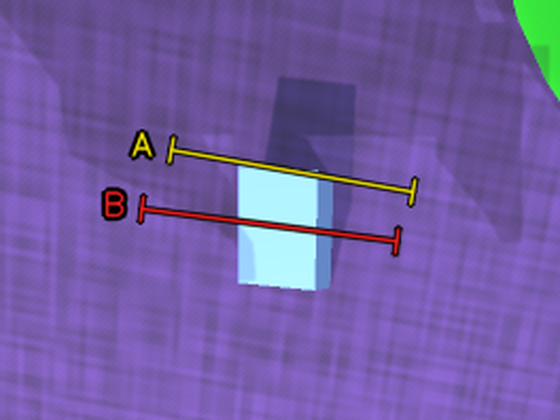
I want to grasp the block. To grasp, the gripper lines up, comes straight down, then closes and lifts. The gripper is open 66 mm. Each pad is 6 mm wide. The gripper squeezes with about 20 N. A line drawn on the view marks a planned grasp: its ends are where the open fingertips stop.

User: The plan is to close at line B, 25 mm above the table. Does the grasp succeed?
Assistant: No.
